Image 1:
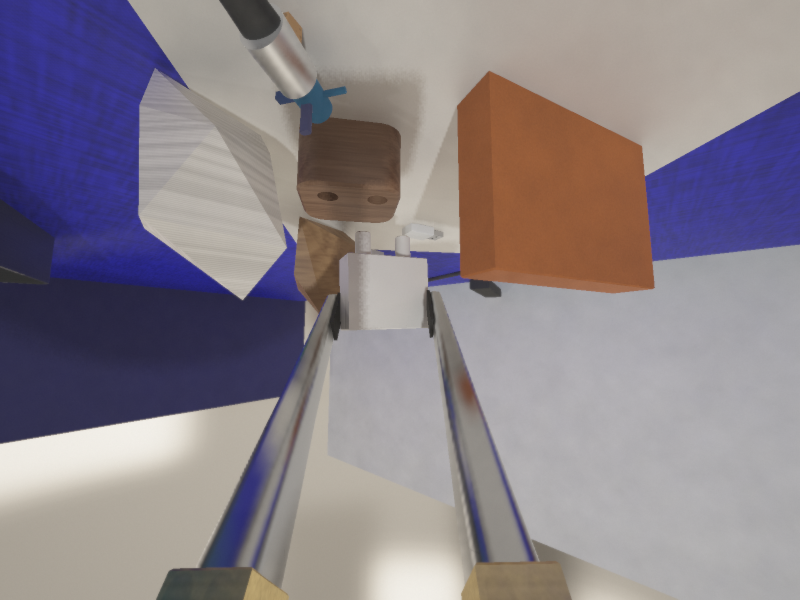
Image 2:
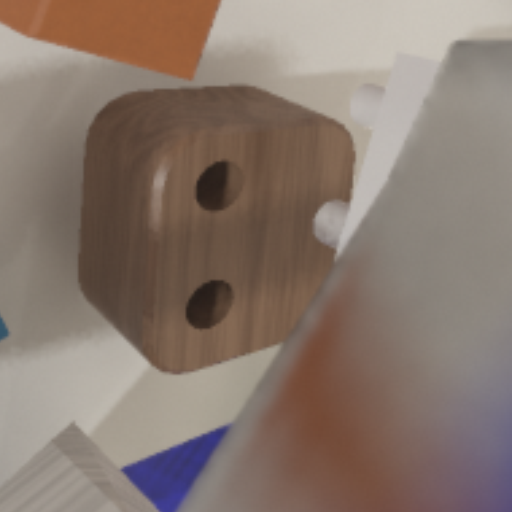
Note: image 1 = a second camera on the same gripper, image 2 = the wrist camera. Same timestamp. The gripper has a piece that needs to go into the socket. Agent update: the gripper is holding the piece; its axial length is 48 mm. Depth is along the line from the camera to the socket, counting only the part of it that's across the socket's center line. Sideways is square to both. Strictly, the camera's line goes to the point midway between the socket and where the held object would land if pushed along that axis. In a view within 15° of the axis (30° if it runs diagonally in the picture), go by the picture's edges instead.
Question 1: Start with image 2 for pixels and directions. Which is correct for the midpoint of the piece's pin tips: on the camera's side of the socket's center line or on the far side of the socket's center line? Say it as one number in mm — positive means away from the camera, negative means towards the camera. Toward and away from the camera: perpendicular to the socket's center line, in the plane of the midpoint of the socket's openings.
7.6
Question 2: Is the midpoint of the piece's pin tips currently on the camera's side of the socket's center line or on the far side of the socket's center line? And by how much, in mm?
Far side, 7.6 mm
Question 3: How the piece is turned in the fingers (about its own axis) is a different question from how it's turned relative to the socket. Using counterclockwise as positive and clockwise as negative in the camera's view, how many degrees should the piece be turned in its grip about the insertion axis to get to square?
+26°
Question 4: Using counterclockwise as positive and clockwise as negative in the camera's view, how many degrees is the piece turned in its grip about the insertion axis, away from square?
-26°
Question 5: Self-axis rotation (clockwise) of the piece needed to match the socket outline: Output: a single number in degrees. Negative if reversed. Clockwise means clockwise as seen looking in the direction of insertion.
-16
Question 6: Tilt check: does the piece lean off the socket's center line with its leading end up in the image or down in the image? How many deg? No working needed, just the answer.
Down, 2°
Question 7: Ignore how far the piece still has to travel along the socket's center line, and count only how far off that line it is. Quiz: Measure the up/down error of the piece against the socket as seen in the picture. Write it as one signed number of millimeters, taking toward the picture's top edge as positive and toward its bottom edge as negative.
+23.5 mm
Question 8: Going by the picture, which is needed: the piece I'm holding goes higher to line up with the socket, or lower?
lower
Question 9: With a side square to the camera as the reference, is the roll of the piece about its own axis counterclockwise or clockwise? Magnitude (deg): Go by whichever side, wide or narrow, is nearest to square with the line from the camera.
Counterclockwise, 8°
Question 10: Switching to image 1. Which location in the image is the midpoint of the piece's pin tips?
[383, 235]
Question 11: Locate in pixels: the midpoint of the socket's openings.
[352, 198]
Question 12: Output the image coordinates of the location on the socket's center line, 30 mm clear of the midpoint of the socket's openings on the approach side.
[351, 264]
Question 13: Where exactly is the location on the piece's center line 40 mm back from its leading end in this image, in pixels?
[385, 313]
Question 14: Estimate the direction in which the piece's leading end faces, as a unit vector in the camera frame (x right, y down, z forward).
[-0.03, -1.00, 0.08]
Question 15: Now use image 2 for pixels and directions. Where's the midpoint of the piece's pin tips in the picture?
[347, 161]
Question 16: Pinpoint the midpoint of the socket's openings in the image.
[215, 246]
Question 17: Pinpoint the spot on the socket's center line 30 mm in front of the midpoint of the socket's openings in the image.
[315, 316]
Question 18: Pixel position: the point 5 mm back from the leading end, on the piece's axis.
[365, 168]
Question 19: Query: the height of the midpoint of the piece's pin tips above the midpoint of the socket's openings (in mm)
9.6 mm
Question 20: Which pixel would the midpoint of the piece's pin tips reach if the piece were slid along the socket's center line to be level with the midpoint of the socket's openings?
[316, 147]
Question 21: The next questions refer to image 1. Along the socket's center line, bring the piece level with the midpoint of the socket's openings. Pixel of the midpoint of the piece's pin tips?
[383, 216]
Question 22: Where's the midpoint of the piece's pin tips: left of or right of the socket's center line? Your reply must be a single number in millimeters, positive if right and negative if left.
14.5
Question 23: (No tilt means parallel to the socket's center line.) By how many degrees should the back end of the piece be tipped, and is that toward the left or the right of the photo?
2°, toward the left.
